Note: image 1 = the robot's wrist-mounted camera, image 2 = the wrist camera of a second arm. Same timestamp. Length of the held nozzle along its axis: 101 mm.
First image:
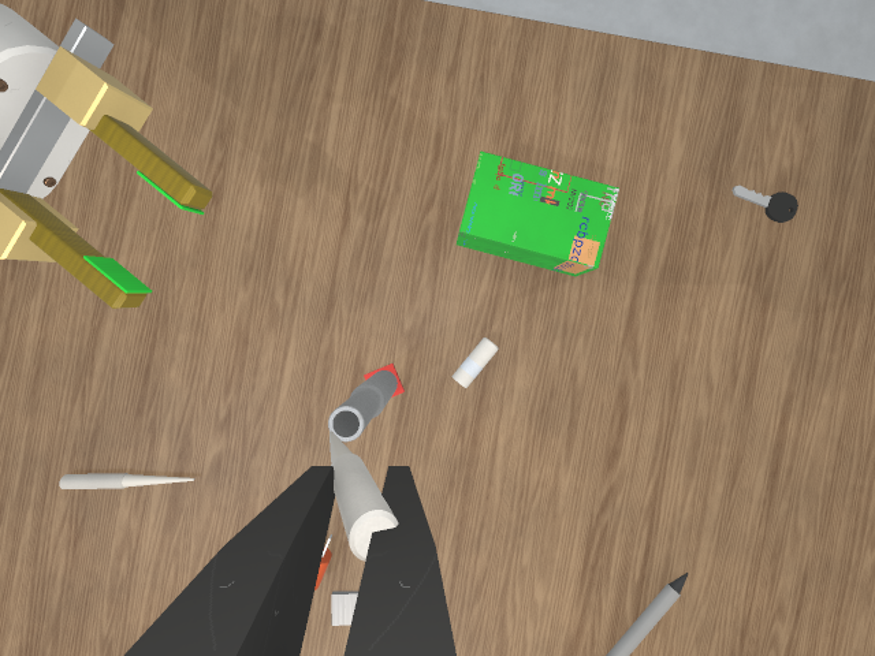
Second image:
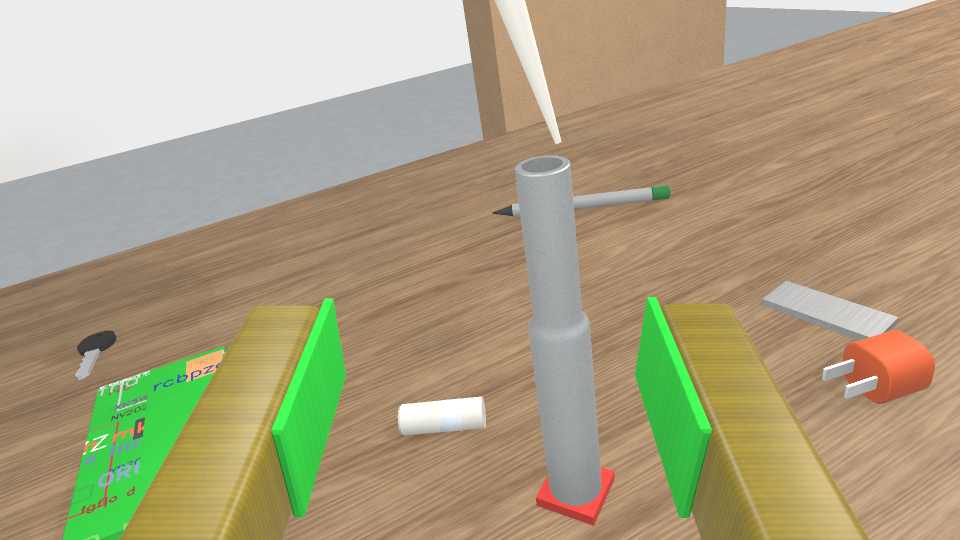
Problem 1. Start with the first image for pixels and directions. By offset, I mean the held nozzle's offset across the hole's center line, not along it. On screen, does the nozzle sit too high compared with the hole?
No

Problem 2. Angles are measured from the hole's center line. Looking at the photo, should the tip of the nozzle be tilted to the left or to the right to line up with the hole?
To the right.

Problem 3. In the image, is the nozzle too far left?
Yes

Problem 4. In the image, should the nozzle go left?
No
